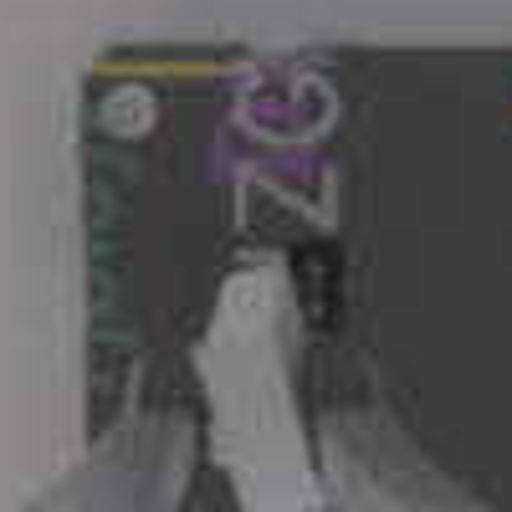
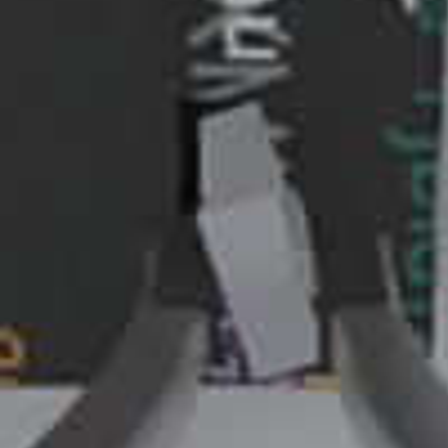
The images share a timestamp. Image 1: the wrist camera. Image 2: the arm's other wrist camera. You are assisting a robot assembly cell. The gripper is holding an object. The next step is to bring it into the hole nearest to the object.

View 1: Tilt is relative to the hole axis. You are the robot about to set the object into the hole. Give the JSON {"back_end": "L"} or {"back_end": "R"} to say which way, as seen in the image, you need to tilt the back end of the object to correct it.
{"back_end": "R"}
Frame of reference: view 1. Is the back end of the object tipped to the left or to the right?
left
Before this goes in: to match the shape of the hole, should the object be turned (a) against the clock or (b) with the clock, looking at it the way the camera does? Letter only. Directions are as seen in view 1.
b
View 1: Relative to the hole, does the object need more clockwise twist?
Yes.
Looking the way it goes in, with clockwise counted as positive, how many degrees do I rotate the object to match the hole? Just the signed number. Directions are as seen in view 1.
+17.2
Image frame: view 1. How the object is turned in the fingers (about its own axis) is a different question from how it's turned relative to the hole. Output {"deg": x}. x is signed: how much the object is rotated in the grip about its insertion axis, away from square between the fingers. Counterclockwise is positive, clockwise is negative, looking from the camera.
{"deg": 17.2}
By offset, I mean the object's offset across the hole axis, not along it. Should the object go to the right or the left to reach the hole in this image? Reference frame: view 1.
The right
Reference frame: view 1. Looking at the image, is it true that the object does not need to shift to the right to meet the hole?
No
